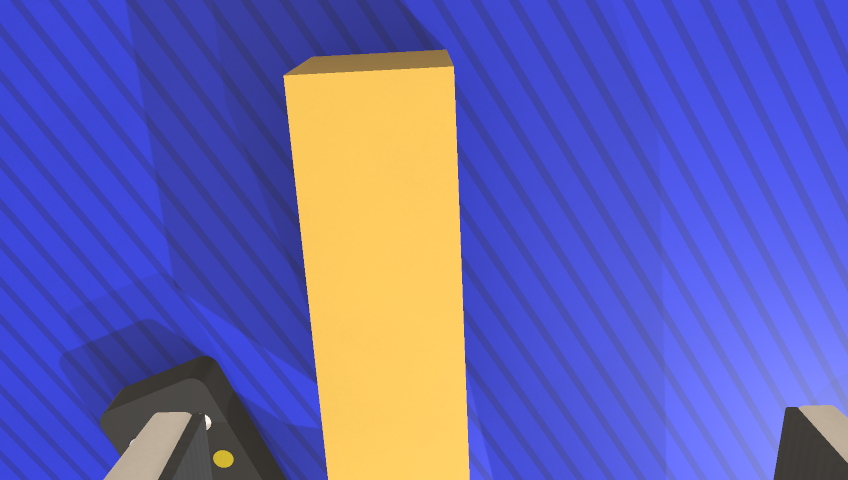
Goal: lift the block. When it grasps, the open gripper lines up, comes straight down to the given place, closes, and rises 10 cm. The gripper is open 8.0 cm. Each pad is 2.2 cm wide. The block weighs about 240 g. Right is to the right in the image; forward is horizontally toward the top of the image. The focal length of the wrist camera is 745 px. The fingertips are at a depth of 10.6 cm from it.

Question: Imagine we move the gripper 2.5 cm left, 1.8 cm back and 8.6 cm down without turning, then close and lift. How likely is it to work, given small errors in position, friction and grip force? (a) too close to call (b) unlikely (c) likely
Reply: b

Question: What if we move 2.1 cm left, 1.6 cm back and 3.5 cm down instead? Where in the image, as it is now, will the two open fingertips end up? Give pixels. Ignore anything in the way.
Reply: [159, 435] and [571, 431]
